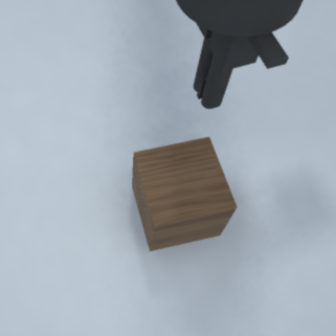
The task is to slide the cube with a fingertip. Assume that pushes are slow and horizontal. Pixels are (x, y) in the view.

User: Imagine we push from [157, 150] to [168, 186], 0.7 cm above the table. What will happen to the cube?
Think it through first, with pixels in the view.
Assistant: In the view, it goes mostly down.
The center of mass is at [178, 195]. Projected to the push's height, it's at [175, 206].
The push's line passes through the center of mass.
Pushing down, through the center of mass, slides it with almost no turn.
Answer: It slides along with almost no turn.
